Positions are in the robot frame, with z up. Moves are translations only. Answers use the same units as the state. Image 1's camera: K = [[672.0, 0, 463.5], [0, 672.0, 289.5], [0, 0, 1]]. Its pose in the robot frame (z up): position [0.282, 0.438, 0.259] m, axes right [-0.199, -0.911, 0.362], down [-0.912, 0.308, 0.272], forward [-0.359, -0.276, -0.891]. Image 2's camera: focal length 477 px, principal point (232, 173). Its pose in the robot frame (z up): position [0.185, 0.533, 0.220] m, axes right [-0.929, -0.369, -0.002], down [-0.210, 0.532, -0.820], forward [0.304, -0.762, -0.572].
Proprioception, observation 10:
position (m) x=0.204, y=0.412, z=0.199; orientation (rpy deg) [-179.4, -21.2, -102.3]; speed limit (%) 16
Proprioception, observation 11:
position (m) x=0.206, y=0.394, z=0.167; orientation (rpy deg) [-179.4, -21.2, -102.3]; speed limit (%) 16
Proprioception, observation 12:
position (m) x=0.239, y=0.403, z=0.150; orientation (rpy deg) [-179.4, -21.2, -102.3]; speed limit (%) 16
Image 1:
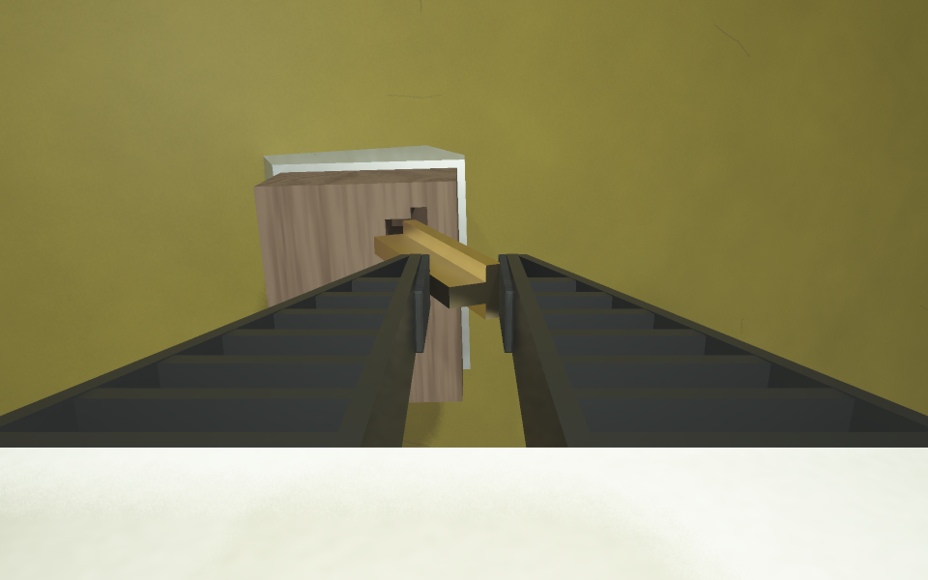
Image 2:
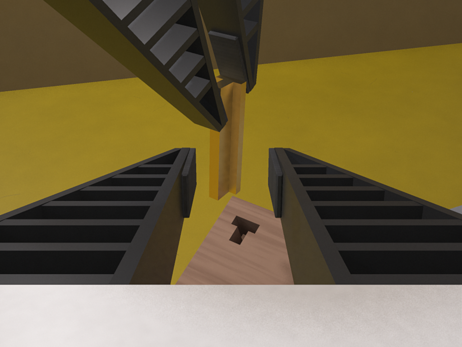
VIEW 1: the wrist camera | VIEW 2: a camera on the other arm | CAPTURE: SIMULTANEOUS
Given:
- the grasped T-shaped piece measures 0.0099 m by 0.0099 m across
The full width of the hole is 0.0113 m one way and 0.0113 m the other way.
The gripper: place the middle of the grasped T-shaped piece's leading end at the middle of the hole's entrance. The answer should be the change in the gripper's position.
x=-0.004, y=-0.009, z=-0.025

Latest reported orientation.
[-179.4, -21.2, -102.3]
